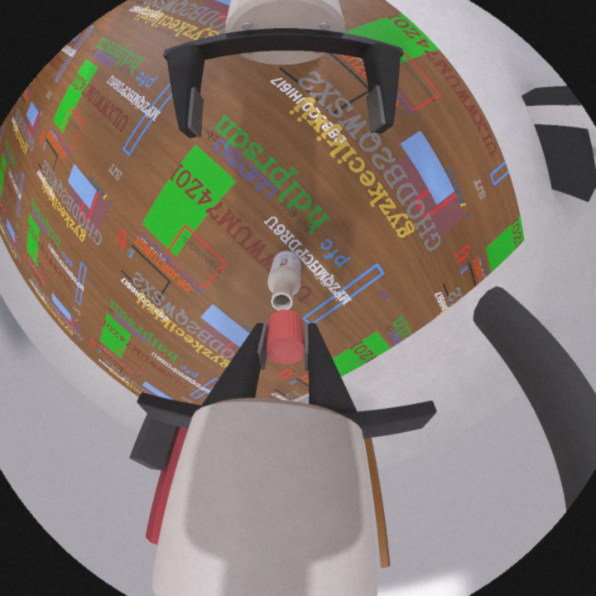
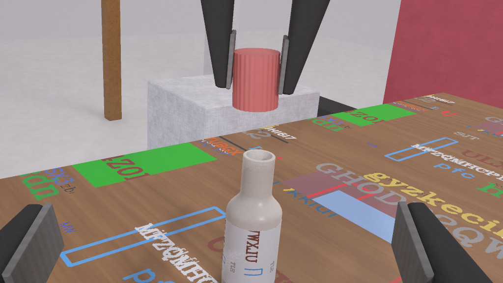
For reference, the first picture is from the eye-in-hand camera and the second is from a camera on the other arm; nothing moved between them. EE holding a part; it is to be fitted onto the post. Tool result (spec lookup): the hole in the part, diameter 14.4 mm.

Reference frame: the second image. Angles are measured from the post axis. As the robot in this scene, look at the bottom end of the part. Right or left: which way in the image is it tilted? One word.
right
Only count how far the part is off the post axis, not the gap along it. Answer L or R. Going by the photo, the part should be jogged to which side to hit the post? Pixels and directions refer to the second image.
R
